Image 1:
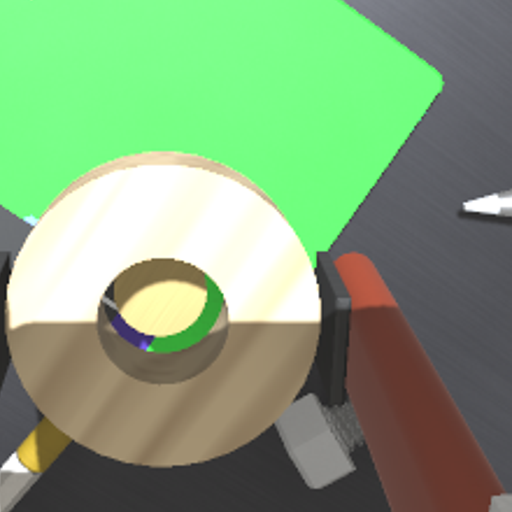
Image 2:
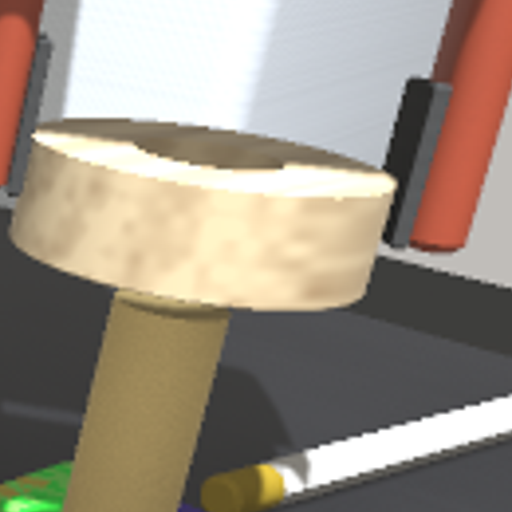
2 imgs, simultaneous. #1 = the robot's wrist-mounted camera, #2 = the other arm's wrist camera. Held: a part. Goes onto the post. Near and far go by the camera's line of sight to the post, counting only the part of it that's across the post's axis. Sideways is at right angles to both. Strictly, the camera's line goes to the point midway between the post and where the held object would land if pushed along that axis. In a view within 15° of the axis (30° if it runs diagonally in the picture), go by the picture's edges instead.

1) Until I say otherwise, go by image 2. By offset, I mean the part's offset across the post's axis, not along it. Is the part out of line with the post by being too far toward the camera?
Yes
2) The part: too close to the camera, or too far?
Too close
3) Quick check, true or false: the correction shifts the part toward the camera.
False
